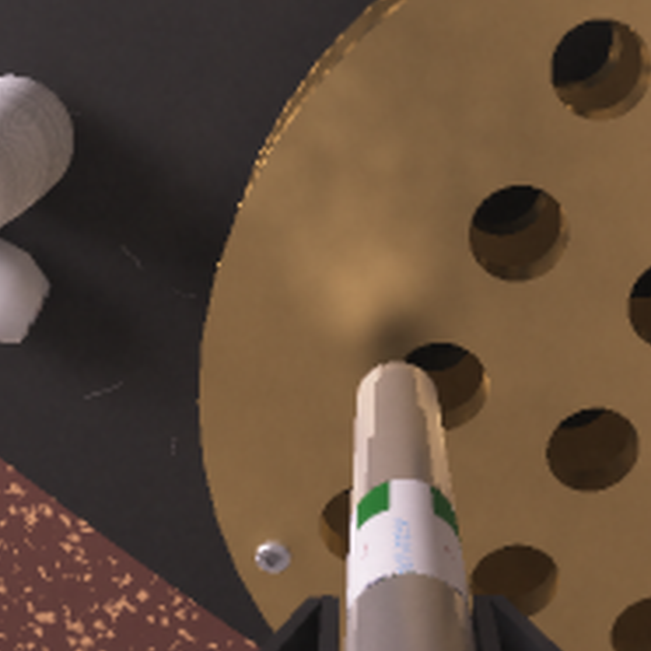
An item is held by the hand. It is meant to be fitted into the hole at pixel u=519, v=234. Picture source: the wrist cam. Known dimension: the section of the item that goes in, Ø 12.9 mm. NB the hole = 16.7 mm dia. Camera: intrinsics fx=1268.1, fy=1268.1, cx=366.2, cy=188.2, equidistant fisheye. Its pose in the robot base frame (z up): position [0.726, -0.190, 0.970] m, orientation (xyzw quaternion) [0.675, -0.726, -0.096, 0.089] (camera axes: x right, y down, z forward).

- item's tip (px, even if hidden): [397, 398]
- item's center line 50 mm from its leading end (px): [403, 519]
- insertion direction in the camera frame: [0.00, -0.26, 0.97]
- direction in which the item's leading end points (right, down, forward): [0.01, -0.14, 0.99]
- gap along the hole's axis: 11 mm
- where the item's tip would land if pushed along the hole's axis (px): [395, 371]
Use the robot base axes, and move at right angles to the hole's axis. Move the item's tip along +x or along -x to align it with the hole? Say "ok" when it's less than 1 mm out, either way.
+x
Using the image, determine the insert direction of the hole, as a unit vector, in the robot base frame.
[0.00, 0.00, -1.00]
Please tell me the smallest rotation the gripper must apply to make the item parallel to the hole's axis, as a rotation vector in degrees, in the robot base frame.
[0, -7, 0]
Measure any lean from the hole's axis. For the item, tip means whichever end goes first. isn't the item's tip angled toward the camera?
no
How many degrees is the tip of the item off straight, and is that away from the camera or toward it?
7°, away from the camera
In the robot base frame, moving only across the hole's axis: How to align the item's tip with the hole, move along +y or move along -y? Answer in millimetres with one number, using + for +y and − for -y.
-22
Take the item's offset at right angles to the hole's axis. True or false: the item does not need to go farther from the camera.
True
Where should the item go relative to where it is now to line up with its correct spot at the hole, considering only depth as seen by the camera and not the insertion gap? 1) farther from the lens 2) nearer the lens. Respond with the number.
2
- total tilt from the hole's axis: 7°
